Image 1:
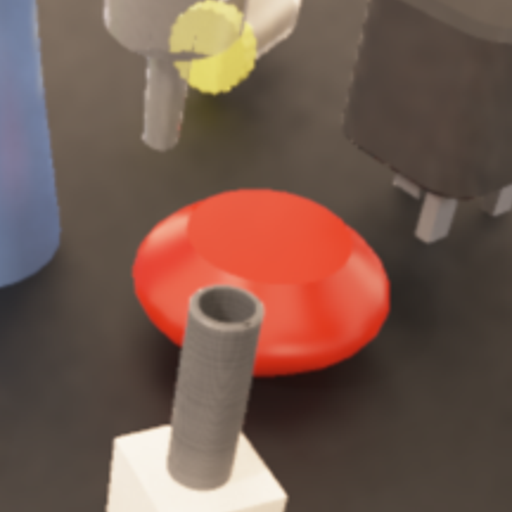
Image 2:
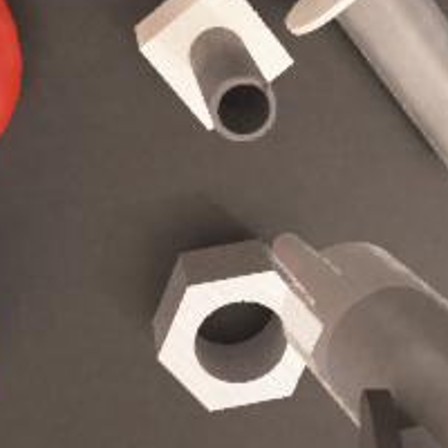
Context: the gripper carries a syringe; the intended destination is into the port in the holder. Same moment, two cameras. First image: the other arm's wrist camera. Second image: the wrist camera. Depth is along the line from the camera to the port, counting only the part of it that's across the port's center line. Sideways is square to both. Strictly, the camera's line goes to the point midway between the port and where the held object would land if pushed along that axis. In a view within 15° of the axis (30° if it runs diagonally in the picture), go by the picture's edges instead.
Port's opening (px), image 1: (227, 305)
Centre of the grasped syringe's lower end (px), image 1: (160, 138)
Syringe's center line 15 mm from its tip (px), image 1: (171, 47)
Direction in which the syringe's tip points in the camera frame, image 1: [0.01, 0.61, 0.79]
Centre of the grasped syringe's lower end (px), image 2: (286, 247)
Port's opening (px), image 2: (244, 109)
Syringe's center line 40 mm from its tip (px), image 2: (423, 383)
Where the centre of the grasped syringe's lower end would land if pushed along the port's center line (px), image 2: (256, 180)
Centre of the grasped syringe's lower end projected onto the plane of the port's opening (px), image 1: (142, 296)
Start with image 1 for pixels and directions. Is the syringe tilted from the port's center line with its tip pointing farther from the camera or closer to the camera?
Farther
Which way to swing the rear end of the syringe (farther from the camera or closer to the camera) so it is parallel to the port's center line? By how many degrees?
Farther, 12°
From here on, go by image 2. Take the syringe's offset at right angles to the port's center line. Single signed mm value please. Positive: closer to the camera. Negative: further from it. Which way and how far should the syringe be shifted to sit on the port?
12.1
